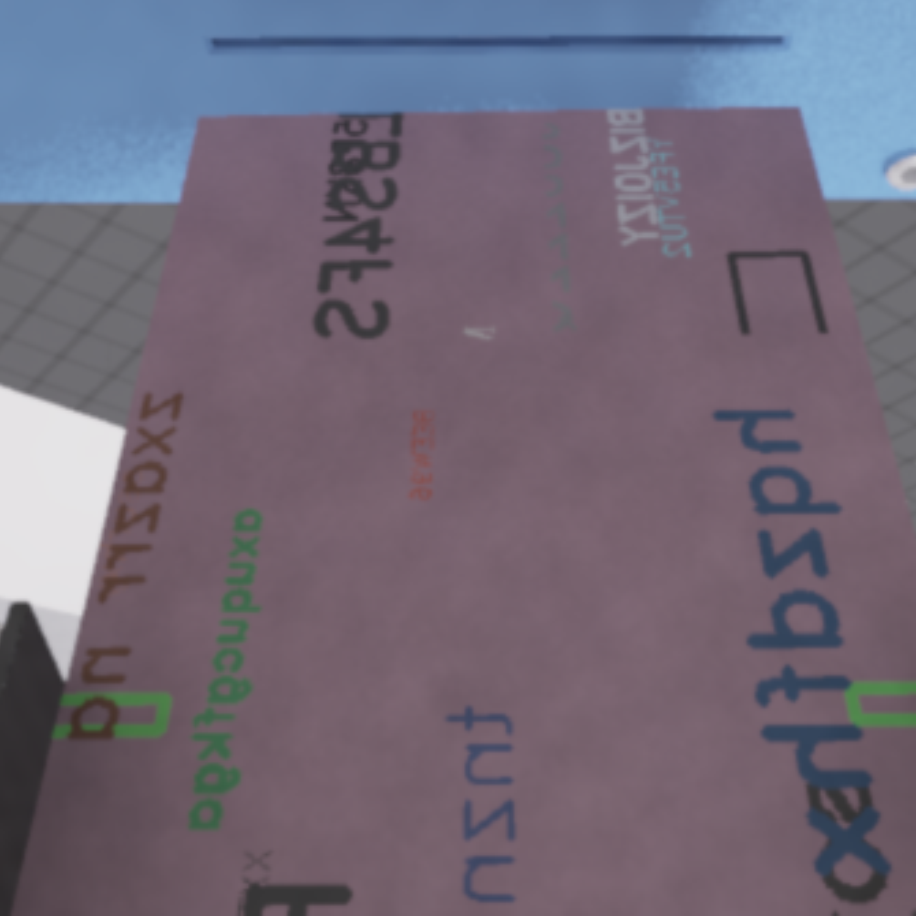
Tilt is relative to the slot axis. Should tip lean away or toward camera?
toward

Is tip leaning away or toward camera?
away

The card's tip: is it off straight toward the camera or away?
Away, by 6°.
